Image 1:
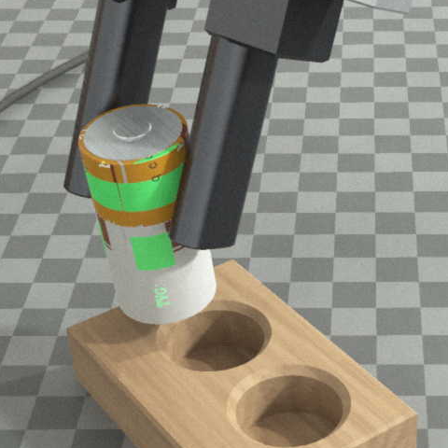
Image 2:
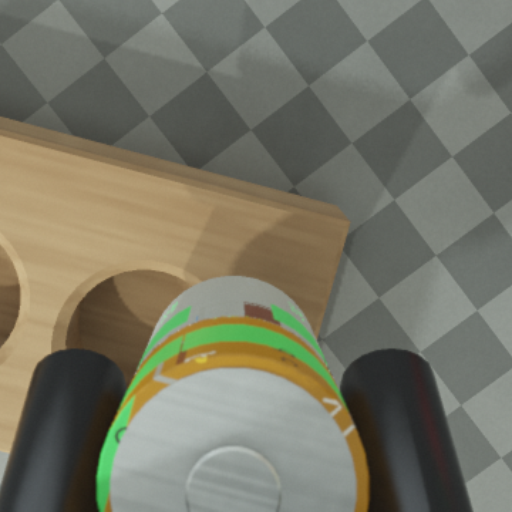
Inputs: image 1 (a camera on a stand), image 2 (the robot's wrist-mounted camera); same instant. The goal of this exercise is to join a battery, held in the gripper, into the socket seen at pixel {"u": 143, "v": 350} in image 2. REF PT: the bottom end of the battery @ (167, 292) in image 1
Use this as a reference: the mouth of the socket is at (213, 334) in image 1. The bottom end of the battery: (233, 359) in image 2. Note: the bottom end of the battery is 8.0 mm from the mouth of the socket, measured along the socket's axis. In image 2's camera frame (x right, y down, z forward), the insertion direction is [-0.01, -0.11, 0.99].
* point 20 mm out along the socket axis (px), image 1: (207, 272)
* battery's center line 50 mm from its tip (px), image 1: (132, 132)
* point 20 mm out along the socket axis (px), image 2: (129, 397)
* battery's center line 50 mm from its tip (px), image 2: (233, 490)
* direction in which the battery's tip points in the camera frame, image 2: [0.00, -0.02, 1.00]
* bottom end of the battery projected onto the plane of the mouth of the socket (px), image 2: (232, 342)
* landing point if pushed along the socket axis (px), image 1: (170, 316)
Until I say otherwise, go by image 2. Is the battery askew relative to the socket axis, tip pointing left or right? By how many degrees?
right, 1°
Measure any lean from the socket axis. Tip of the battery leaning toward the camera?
No
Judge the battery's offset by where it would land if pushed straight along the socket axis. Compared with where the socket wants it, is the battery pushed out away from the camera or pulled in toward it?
Pulled in
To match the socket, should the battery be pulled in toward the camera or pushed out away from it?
Pushed out
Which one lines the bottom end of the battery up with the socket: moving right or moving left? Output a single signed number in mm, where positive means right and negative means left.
-14.3
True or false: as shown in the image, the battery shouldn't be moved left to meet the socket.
False
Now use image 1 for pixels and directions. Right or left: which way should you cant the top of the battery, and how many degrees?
Right, 4 degrees
